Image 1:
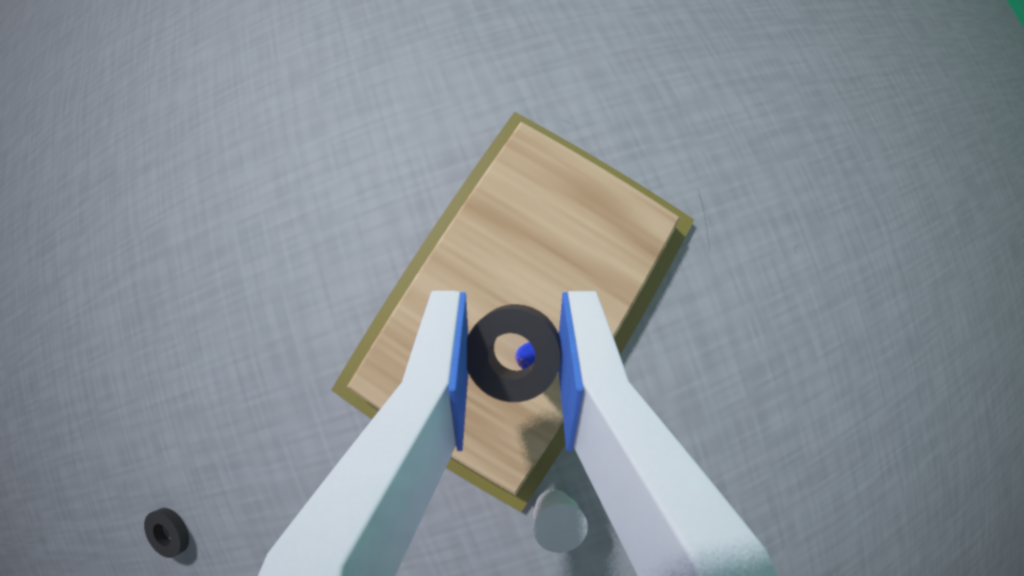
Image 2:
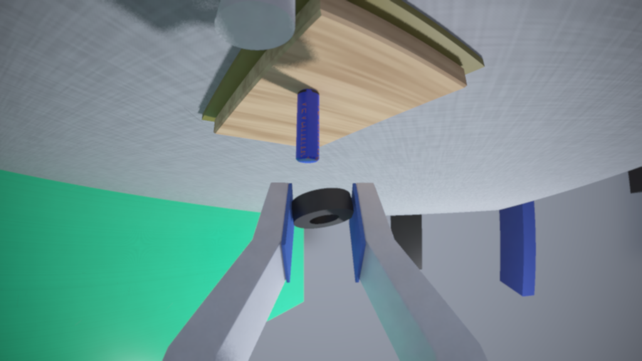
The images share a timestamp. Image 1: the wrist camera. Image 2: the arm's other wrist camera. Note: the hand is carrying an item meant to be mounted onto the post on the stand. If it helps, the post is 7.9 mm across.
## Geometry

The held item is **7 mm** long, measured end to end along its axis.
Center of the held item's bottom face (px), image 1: (516, 348)
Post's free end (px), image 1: (533, 357)
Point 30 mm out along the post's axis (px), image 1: (542, 358)
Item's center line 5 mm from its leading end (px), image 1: (512, 354)
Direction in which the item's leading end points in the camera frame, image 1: [0.16, -0.11, 0.98]
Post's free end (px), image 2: (307, 161)
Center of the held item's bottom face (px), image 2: (320, 199)
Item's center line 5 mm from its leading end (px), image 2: (323, 213)
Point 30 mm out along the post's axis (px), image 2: (307, 252)
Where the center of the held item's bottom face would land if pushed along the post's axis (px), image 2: (320, 162)
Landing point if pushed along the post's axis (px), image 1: (515, 349)

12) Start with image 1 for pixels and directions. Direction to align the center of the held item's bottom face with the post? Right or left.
Right

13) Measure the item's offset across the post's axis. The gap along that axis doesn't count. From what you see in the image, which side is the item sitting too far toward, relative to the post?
The left

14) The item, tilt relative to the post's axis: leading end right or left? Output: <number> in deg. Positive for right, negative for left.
9.7

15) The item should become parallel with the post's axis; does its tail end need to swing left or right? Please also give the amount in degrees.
9.7 degrees right

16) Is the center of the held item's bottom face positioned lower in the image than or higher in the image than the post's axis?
Higher

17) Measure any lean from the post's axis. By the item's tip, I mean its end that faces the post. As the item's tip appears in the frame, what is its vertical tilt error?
Tip tilted up

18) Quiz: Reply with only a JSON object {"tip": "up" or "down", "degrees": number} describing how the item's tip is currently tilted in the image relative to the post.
{"tip": "up", "degrees": 14.1}
